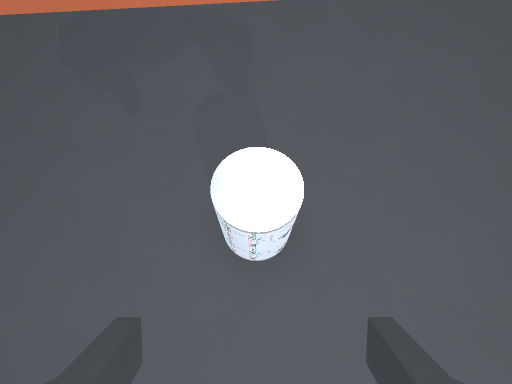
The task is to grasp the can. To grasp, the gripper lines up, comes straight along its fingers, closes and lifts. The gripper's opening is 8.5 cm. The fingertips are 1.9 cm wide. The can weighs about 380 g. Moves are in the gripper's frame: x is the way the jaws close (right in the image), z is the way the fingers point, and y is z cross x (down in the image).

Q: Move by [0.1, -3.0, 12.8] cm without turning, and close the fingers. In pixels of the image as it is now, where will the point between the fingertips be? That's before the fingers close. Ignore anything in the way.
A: [255, 208]

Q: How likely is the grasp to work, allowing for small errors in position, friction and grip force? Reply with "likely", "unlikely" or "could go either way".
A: likely

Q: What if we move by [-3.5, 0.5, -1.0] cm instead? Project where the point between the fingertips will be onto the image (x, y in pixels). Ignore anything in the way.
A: [153, 372]

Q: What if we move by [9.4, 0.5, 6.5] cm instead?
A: [411, 282]
